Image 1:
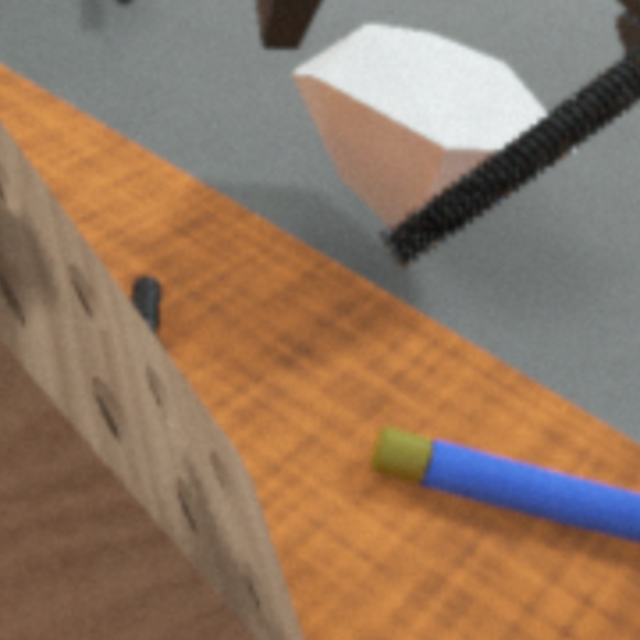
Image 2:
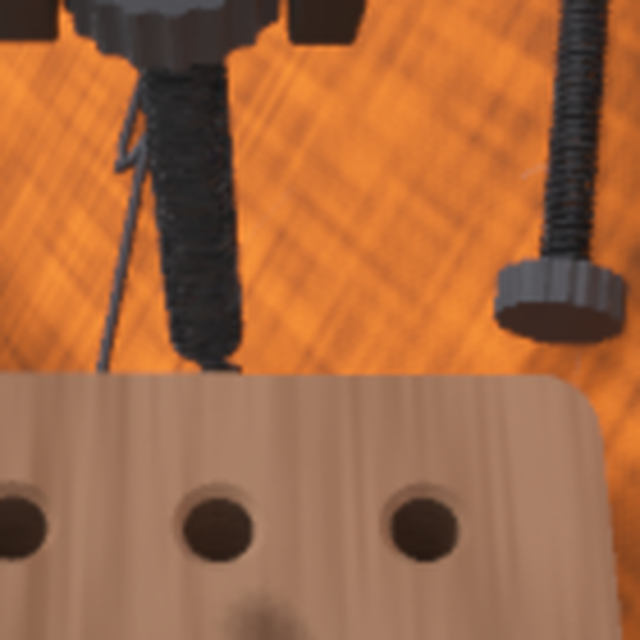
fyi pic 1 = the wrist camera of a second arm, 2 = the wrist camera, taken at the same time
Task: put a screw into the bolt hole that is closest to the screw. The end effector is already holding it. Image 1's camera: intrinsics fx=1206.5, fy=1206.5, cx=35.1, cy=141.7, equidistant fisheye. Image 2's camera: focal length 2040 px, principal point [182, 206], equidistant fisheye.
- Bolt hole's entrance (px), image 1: [162, 396]
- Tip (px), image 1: [390, 252]
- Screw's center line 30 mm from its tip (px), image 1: [590, 109]
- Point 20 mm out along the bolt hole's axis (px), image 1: [309, 321]
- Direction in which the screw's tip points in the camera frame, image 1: [-0.81, 0.57, 0.15]
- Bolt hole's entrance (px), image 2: [219, 525]
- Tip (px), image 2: [206, 336]
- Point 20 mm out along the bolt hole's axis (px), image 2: [225, 429]
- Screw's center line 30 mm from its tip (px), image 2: [184, 85]
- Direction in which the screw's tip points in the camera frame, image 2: [0.06, 0.60, 0.80]
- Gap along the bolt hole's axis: 32.4 mm
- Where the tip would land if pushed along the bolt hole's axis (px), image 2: [200, 505]
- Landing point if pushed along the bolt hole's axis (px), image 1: [152, 376]
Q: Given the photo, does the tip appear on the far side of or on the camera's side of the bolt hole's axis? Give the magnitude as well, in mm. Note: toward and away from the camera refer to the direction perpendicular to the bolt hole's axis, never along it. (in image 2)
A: Far side, 2.0 mm
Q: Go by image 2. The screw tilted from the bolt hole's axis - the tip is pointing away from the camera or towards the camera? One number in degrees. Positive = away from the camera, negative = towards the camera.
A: -5
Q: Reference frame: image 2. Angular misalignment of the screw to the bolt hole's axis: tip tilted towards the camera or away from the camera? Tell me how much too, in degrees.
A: Towards, 5°
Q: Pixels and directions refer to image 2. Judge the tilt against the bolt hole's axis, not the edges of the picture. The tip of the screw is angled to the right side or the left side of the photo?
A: It is angled to the right side.
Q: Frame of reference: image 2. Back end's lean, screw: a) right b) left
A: b
